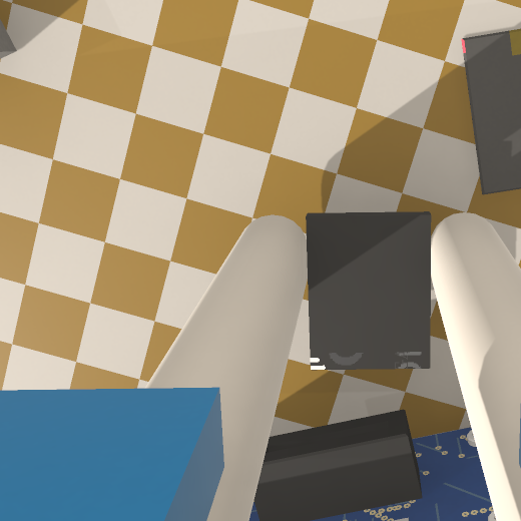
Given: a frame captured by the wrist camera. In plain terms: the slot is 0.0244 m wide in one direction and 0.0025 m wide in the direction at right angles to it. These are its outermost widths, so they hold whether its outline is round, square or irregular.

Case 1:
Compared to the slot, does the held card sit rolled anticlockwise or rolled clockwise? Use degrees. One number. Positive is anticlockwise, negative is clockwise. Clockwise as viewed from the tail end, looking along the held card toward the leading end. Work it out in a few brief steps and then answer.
Across its leading end, its midline runs from (310, 368) to (429, 366)
Matched to the slot, that would run from (310, 368) to (429, 366)
So it's rolled about 0°
Answer: 0

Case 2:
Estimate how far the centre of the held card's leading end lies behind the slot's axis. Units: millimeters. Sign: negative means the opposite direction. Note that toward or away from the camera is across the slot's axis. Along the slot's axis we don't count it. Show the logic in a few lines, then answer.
Leading end at (370, 367), slot at (326, 436)
Gap along the axis ≈ 8.9 mm
Pushed straight in, it lands at (379, 406)
Its miss has a component of 14.6 px away from the viewer
Scale that way ≈ 2.56 px/mm
Offset = 14.6 / 2.56 = 5.7 mm
Answer: +5.7

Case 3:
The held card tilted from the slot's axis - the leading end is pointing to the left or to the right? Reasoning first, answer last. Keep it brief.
Leading end at (370, 367)
30 mm back along its center line: (368, 223)
If it were straight, that would be at (336, 227)
The difference has a component of 31.6 px to the right
At about 5.16 px/mm, that's 31.6 / 5.16 = 6.1 mm
Its tail end leans asin(6.1 / 30) = 12° that way, so its leading end points to the left
Answer: left

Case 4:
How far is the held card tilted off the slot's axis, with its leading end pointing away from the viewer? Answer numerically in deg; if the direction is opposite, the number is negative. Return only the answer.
+2

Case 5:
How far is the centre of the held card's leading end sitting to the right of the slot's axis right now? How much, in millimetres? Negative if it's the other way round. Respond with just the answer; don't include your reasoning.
+11.6

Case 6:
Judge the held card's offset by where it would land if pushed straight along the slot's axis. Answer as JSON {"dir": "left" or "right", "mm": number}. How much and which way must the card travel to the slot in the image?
{"dir": "left", "mm": 11.6}
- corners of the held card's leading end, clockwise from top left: (311, 365), (429, 364), (430, 368), (310, 370)
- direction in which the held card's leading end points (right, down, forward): [0.01, 0.98, 0.20]
